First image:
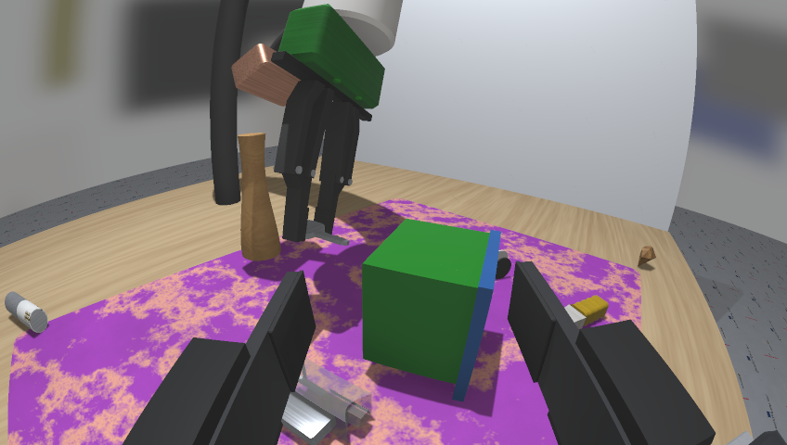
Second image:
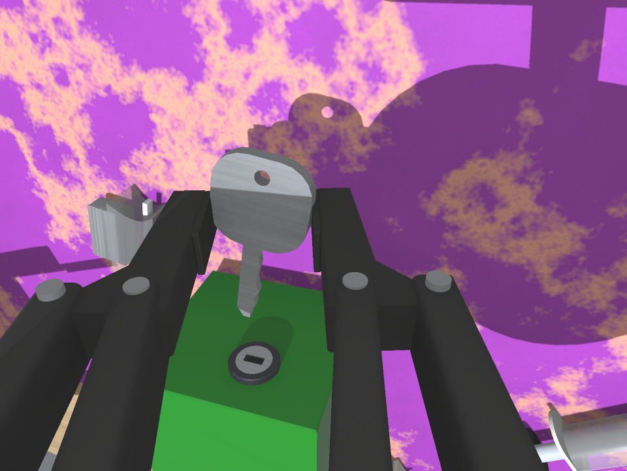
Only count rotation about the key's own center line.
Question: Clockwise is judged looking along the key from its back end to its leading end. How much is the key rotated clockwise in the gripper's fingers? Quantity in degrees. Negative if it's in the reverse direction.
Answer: 16
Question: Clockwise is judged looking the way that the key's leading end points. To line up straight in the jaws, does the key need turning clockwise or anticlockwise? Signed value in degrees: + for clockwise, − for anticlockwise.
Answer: -16
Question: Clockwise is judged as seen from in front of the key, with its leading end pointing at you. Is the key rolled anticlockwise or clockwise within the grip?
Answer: anticlockwise
